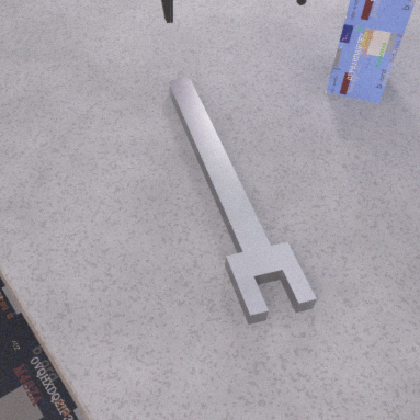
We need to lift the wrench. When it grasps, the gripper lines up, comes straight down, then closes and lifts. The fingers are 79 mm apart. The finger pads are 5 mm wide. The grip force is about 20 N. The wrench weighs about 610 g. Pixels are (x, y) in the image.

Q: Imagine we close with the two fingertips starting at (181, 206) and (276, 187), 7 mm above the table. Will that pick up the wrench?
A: Yes
